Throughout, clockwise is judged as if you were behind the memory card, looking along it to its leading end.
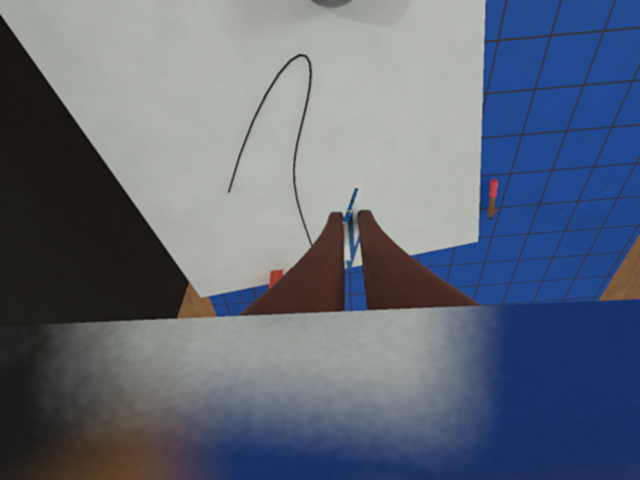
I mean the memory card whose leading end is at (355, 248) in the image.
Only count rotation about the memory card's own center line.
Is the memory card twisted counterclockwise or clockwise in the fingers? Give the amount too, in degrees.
16.9° clockwise
